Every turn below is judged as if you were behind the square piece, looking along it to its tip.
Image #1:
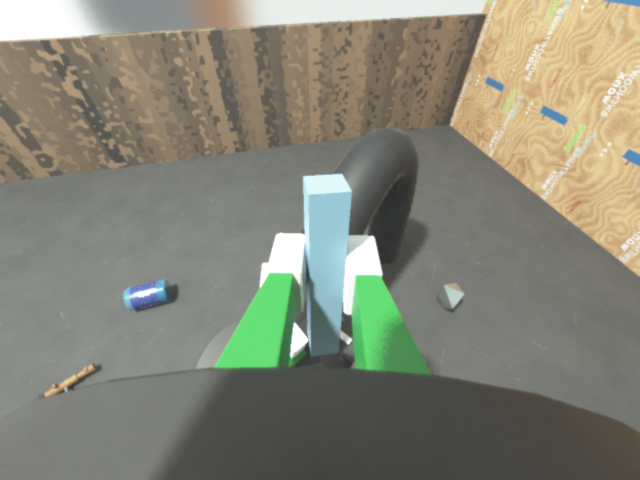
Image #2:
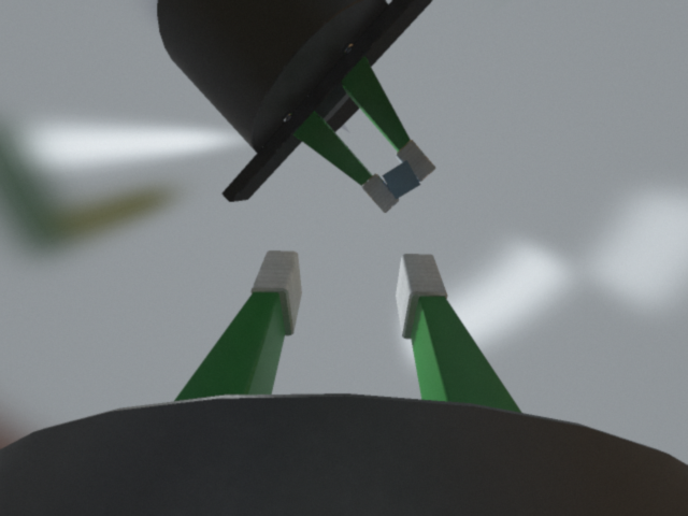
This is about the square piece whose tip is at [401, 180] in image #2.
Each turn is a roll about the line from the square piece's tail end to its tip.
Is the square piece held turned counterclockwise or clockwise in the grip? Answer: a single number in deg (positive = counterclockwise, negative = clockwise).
11.0
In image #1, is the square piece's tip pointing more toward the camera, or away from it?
away
